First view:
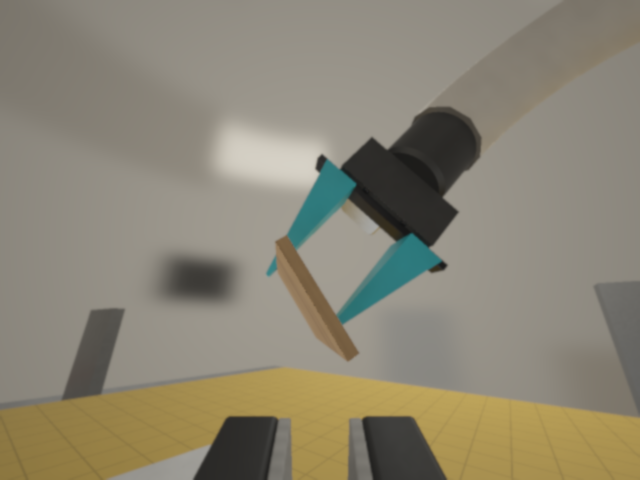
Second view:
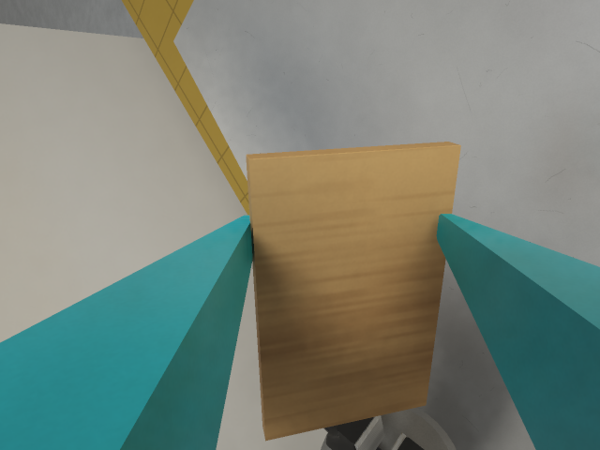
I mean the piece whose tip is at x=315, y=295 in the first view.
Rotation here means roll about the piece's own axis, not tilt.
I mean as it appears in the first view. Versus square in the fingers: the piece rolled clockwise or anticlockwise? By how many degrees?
clockwise, 15°

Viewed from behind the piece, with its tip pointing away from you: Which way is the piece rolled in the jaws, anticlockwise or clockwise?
anticlockwise

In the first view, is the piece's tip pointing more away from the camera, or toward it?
toward

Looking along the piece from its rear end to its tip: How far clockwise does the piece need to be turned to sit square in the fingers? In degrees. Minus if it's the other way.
+15
